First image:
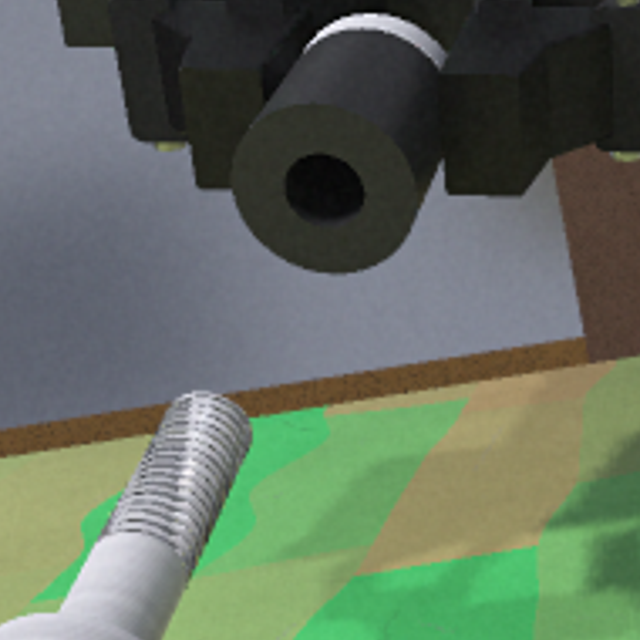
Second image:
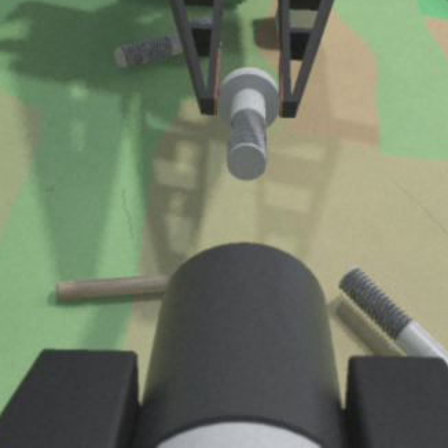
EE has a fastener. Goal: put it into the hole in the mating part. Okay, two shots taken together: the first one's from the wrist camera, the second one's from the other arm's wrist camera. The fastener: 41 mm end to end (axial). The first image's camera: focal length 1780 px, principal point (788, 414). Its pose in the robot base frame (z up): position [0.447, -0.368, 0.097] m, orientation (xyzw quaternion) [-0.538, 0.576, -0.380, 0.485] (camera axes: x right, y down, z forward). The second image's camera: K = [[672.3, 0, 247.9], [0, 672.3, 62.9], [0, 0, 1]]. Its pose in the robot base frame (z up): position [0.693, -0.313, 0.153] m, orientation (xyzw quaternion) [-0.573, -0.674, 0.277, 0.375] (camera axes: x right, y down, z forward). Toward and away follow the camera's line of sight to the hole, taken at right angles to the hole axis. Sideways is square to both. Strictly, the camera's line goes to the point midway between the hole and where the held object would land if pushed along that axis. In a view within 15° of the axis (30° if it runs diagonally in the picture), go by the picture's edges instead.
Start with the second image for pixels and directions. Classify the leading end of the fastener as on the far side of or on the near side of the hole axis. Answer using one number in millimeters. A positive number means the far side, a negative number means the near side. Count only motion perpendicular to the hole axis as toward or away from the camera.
3

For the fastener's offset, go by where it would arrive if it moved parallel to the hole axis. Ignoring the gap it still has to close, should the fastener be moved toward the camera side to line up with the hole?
Yes

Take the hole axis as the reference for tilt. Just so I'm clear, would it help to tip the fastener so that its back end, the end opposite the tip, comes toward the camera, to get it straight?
Yes
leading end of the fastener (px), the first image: (210, 426)
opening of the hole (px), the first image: (324, 191)
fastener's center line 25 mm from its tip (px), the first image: (120, 607)
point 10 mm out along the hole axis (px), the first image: (302, 229)
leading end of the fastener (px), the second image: (246, 162)
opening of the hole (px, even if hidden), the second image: (243, 313)
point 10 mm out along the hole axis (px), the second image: (244, 265)
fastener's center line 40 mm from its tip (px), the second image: (248, 97)
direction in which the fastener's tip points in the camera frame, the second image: [-0.01, 0.26, -0.96]
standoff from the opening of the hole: 46 mm
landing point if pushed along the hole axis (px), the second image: (243, 332)
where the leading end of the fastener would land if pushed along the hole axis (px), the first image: (327, 213)

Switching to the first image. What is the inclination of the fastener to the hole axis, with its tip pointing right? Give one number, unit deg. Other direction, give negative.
-1

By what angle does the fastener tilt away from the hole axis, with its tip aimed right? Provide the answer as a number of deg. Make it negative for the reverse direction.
-1
